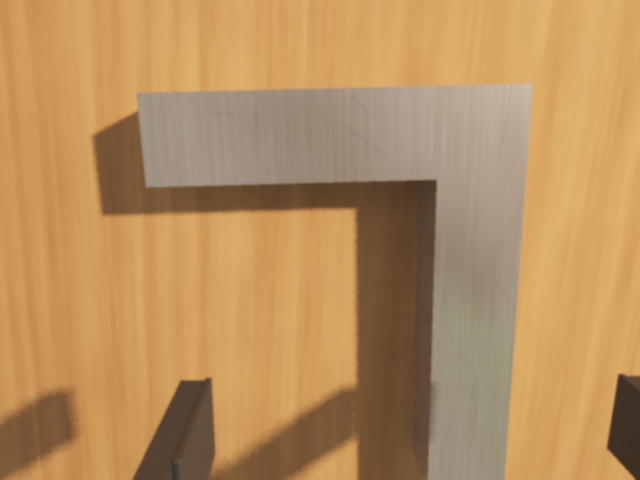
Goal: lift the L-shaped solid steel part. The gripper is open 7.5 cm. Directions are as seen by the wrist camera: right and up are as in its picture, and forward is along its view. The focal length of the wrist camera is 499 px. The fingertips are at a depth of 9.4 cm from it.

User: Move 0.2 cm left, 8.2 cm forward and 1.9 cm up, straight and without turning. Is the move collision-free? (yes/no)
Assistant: no

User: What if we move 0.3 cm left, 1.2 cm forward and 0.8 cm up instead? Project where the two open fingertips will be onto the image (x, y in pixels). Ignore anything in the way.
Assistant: (213, 358) and (566, 355)

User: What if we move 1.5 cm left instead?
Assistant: (131, 415) and (530, 411)
